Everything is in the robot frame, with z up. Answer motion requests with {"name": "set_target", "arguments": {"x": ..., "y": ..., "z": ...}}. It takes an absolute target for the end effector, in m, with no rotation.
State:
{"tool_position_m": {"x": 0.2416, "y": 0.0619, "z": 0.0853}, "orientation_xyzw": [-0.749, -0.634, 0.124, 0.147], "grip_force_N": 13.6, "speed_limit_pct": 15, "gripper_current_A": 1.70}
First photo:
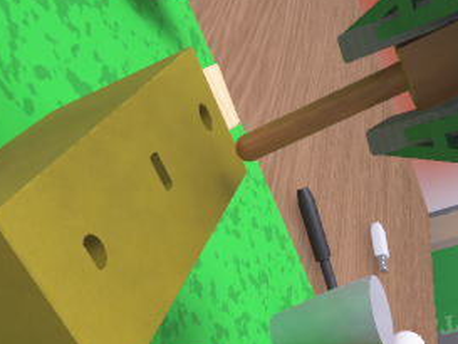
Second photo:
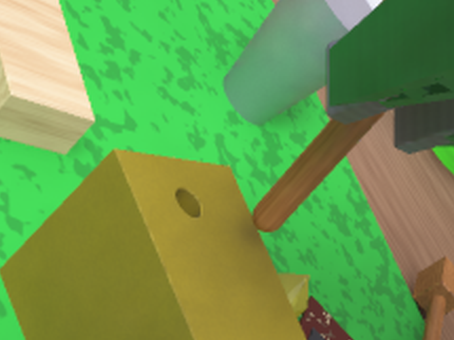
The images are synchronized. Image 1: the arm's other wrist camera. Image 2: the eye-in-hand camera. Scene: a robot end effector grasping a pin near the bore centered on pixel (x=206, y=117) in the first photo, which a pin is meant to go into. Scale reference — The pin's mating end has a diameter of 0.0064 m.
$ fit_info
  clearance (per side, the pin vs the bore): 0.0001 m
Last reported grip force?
13.6 N

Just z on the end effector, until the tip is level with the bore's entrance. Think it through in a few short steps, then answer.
Now at {"x": 0.2416, "y": 0.0619, "z": 0.0853}
Move by {"x": 0.0000, "y": 0.0000, "z": -0.0074}
x: 0.2416 + 0.0000 = 0.2416
y: 0.0619 + 0.0000 = 0.0619
z: 0.0853 - 0.0074 = 0.0779
Final answer: {"name": "set_target", "arguments": {"x": 0.2416, "y": 0.0619, "z": 0.0779}}

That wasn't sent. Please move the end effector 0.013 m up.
{"name": "set_target", "arguments": {"x": 0.2416, "y": 0.0619, "z": 0.0983}}
